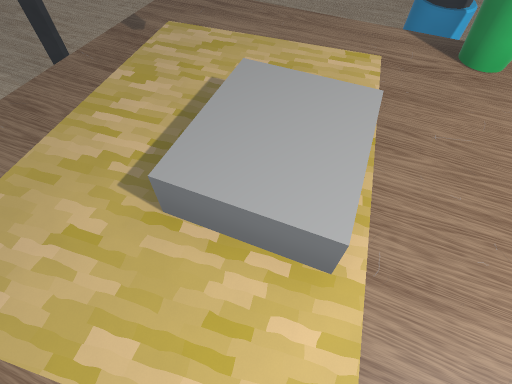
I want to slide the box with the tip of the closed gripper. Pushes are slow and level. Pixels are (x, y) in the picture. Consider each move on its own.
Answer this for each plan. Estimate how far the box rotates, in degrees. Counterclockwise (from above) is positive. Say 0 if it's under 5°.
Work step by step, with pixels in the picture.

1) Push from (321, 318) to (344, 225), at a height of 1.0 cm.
Center of mass: (279, 147)
Looking along the push, its line passes 6.7 cm right of the center of mass.
Pushing on the right turns it counterclockwise.
Answer: 15

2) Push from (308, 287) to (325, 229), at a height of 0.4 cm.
Center of mass: (279, 147)
Looking along the push, its line passes 5.5 cm right of the center of mass.
Pushing on the right turns it counterclockwise.
Answer: 14

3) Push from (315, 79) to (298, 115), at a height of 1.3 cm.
Center of mass: (279, 147)
The line of the push goes through the center of mass.
That leaves almost no lever to turn it.
Answer: 0

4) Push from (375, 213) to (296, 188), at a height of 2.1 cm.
Center of mass: (279, 147)
Looking along the push, its line passes 3.5 cm left of the center of mass.
Pushing on the left turns it clockwise.
Answer: -16

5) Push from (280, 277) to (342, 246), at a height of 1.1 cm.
Center of mass: (279, 147)
Looking along the push, its line passes 9.5 cm right of the center of mass.
Pushing on the right turns it counterclockwise.
Answer: 16

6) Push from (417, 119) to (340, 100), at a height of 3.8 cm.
Center of mass: (279, 147)
Looking along the push, its line passes 6.3 cm right of the center of mass.
Pushing on the right turns it counterclockwise.
Answer: 16

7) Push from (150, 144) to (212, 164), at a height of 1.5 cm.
Center of mass: (279, 147)
Looking along the push, its line passes 3.3 cm right of the center of mass.
Pushing on the right turns it counterclockwise.
Answer: 10

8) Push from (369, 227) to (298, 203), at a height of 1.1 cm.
Center of mass: (279, 147)
Looking along the push, its line passes 4.1 cm left of the center of mass.
Pushing on the left turns it clockwise.
Answer: -16
